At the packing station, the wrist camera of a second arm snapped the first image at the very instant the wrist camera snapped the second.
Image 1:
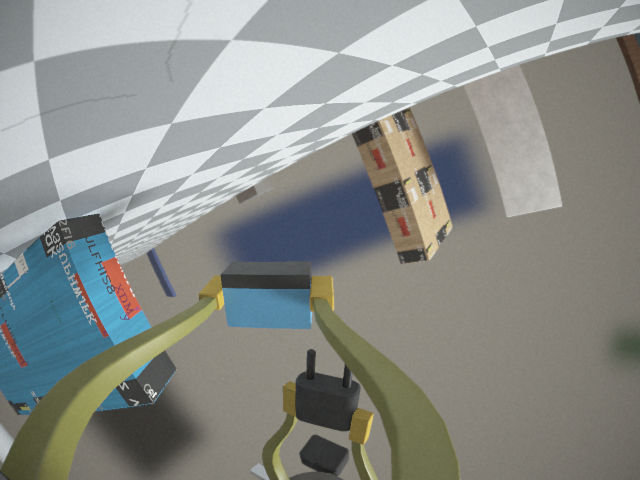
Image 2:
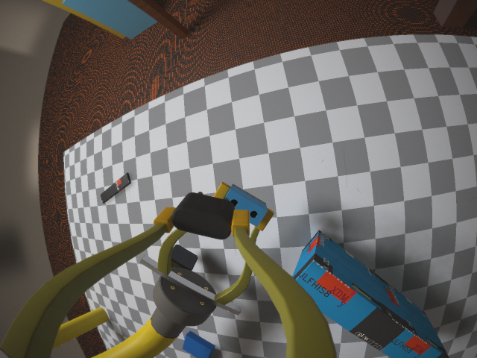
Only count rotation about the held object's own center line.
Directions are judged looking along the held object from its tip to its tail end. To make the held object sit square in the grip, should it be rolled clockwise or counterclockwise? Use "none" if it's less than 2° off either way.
Clockwise

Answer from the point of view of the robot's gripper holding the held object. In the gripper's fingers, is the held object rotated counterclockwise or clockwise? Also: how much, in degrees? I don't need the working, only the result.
12° clockwise

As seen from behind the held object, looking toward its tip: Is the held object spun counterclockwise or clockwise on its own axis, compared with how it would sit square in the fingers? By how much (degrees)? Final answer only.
12° clockwise

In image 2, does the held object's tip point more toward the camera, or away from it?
Away

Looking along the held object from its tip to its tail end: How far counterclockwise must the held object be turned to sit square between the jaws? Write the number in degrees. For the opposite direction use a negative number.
-12
